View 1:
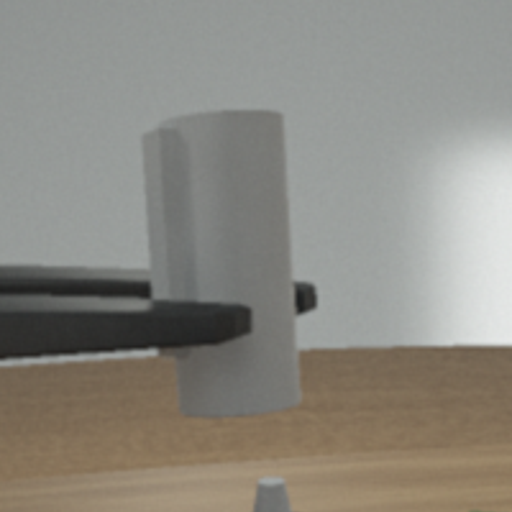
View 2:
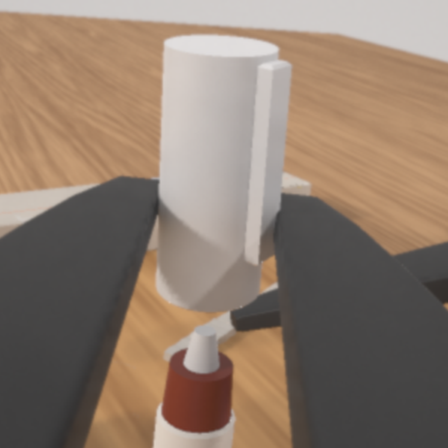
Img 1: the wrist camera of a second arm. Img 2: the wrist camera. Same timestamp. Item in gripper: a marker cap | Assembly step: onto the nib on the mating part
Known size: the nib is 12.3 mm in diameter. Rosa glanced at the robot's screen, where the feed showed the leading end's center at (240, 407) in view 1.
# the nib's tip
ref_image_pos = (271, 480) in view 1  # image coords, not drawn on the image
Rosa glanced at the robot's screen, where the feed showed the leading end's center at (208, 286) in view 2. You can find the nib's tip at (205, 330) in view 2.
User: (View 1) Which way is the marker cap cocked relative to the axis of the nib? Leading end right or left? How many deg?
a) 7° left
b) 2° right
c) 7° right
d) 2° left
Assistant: b

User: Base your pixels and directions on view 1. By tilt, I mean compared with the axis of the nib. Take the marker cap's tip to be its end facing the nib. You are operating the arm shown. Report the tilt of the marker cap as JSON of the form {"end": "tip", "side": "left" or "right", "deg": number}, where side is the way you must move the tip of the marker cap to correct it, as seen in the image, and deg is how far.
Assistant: {"end": "tip", "side": "left", "deg": 2}

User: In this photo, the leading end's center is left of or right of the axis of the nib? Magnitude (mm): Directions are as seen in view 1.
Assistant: 3.9 mm left

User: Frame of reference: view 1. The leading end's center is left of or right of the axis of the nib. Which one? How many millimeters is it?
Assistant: 3.9 mm left

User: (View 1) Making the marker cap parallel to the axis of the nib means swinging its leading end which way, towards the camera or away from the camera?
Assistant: Away

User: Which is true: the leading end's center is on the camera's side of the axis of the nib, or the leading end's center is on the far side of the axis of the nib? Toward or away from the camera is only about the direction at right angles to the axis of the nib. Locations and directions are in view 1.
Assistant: Far side

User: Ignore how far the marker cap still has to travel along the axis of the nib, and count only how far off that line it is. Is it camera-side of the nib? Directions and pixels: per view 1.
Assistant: No.

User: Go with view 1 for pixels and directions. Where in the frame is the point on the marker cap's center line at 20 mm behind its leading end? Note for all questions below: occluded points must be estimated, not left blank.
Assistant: (229, 261)

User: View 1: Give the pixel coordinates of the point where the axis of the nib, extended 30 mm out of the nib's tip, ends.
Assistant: (264, 262)

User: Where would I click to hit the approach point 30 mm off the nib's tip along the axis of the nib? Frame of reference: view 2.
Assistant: (223, 161)

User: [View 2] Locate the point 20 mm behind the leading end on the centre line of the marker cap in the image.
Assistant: (214, 170)

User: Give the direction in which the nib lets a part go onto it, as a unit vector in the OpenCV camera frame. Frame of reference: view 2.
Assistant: [-0.11, 0.97, 0.23]

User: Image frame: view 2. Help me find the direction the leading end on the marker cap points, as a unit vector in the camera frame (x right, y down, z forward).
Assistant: [-0.06, 0.95, 0.29]

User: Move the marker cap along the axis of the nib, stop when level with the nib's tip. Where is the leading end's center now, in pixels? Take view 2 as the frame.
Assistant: (202, 343)

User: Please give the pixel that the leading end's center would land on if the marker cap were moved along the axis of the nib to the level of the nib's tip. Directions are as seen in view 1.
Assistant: (243, 477)

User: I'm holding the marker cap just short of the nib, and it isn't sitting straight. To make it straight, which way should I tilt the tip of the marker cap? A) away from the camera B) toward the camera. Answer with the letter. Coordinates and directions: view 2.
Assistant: B

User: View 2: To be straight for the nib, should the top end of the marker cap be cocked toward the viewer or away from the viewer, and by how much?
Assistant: Away from the viewer, 4°
